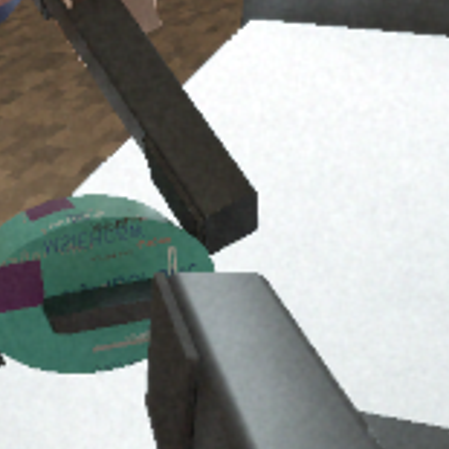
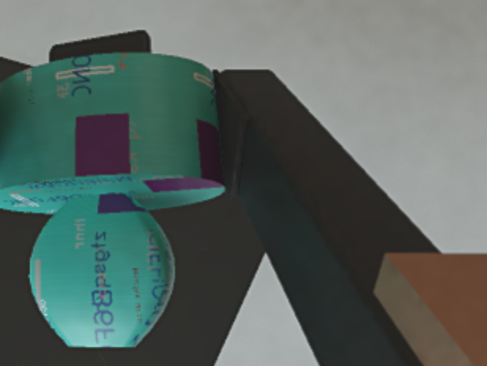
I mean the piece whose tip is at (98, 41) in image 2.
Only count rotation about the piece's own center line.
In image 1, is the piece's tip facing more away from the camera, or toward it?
toward
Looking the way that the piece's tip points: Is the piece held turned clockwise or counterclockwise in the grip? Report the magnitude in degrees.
counterclockwise, 19.0 degrees
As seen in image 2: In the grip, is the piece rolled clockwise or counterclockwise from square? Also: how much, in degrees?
counterclockwise, 19.0 degrees
